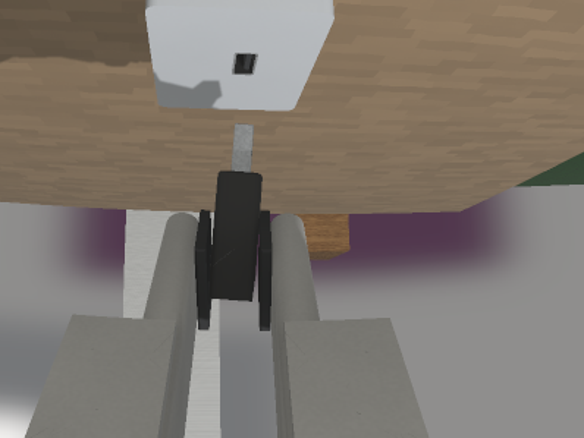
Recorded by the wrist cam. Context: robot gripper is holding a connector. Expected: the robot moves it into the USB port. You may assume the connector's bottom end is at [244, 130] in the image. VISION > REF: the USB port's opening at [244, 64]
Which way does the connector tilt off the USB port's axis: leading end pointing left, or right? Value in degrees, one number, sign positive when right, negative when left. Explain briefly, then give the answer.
Leading end at [244, 130]
30 mm back along its center line: [235, 252]
If it were straight, that would be at [244, 252]
The difference has a component of 10.0 px left
At about 4.29 px/mm, that's 10.0 / 4.29 = 2.3 mm
Its tail end leans asin(2.3 / 30) = 4° that way, so its leading end points right
Answer: 4
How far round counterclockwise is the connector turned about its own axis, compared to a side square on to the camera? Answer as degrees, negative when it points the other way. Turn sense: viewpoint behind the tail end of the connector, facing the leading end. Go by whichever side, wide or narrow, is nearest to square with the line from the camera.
2
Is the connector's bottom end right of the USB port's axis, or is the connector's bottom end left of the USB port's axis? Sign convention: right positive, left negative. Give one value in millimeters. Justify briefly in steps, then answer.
Leading end at [244, 130], USB port at [244, 64]
Gap along the axis ≈ 17.8 mm
Pushed straight in, it lands at [244, 64]
Its miss has a component of 0.0 px right
Scale that way ≈ 3.9 px/mm
Offset = 0.0 / 3.9 = 0.0 mm
Answer: 0.0
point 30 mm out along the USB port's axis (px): [244, 178]
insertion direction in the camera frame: [-0.01, -0.92, 0.39]
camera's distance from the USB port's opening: 15.3 cm
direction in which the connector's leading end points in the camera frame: [0.07, -0.94, 0.33]
